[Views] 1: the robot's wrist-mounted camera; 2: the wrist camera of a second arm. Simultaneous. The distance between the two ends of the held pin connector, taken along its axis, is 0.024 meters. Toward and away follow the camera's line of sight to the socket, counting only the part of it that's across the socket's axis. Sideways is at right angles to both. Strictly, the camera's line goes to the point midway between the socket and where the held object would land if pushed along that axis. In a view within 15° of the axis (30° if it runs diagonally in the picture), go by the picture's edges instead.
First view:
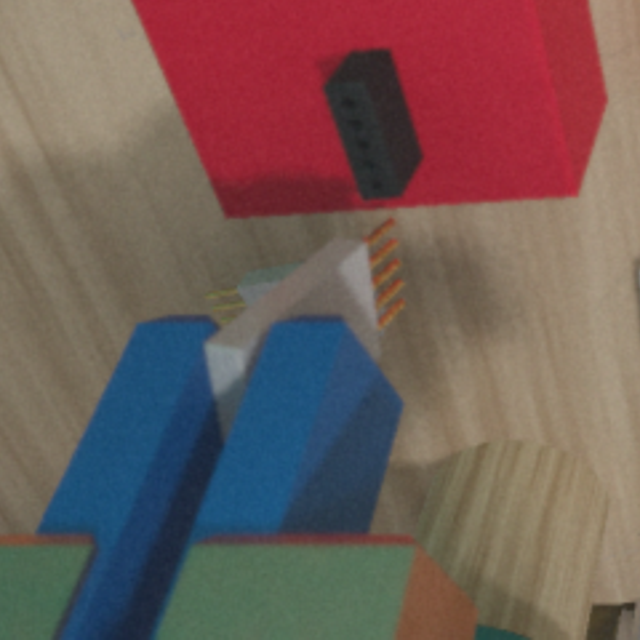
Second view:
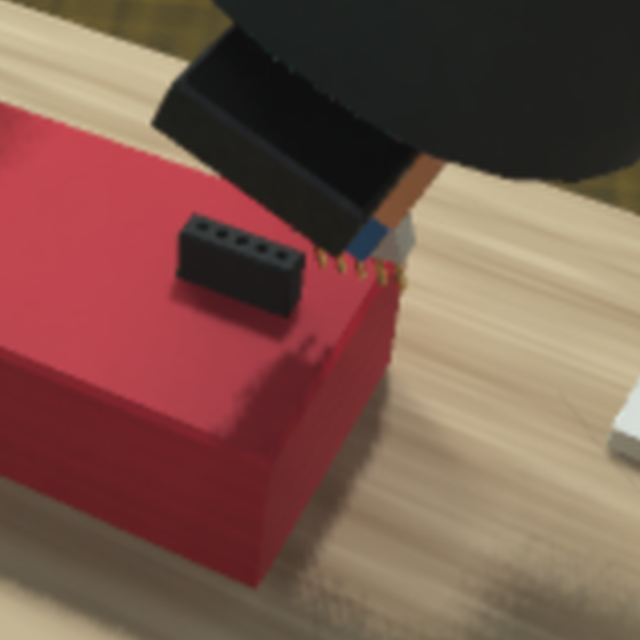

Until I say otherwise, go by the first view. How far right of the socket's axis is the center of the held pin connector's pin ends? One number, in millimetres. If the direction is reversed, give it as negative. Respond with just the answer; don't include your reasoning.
9.2

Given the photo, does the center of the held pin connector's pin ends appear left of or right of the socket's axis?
Right

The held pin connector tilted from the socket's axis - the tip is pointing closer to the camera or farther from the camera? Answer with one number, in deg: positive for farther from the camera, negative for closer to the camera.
1

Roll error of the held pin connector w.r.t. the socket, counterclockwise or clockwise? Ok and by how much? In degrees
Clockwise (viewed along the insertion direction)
Clockwise, 4°

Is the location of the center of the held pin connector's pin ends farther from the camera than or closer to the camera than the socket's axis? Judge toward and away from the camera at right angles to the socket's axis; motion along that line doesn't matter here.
Farther

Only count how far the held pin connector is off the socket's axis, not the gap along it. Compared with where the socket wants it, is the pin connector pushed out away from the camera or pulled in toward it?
Pushed out

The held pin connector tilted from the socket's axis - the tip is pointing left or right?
Right

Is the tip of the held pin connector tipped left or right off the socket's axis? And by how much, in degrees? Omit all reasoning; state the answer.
Right, 15°

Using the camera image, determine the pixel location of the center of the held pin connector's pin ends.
(396, 262)

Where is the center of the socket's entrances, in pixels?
(361, 145)

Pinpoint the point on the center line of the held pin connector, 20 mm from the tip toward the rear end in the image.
(267, 383)

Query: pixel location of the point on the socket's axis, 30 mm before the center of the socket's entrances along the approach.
(208, 376)

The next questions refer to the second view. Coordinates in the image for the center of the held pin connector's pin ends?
(361, 276)

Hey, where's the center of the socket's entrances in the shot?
(242, 240)

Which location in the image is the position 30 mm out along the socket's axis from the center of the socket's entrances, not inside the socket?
(259, 37)

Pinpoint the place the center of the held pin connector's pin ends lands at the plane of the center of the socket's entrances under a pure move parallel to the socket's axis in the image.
(360, 282)

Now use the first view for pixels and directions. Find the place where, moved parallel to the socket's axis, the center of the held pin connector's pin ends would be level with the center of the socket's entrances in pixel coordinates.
(400, 255)

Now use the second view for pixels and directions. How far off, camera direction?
4.7 mm too close to the camera.

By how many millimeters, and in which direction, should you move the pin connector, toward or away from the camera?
4.7 mm away from the camera
